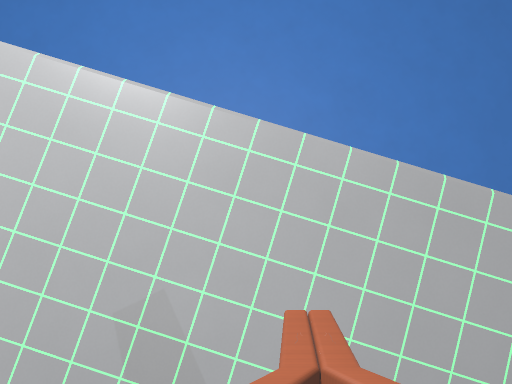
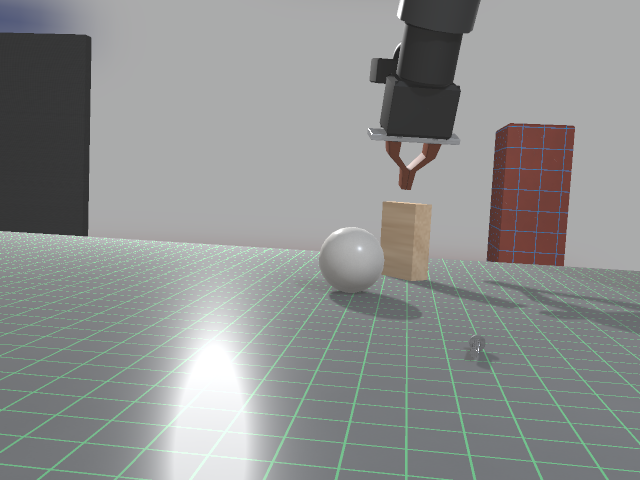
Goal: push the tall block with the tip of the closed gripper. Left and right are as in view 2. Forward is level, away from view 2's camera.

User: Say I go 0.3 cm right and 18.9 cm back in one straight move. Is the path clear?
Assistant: Yes.
